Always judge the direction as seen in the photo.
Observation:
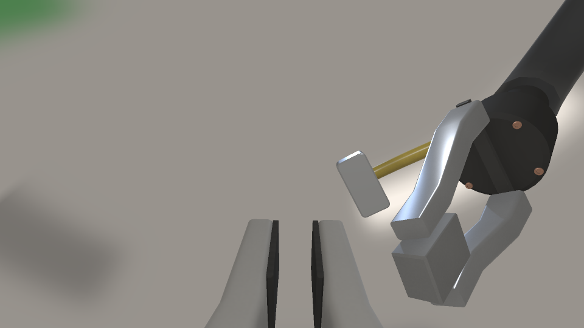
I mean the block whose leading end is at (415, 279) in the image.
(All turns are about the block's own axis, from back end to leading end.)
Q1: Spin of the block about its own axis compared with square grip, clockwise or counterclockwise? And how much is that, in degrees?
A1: 8° clockwise
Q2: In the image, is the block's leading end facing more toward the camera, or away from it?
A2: toward
